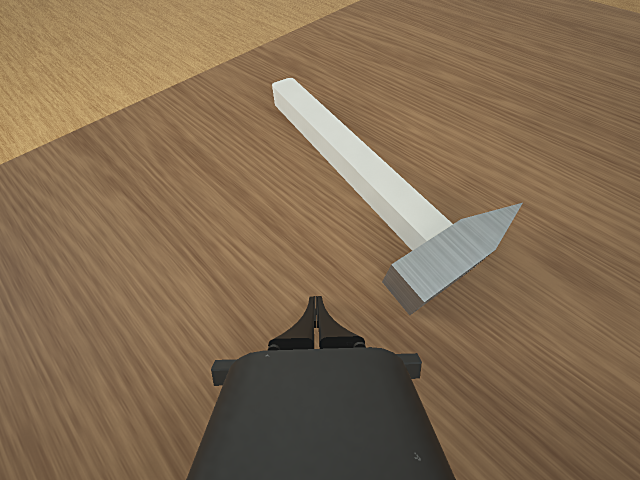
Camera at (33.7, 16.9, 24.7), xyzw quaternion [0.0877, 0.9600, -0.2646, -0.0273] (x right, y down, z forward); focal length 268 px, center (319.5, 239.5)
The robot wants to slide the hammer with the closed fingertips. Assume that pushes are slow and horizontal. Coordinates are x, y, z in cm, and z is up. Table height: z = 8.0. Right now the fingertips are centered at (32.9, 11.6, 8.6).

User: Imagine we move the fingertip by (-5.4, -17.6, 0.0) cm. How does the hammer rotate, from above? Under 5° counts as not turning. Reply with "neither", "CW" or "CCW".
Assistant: CW
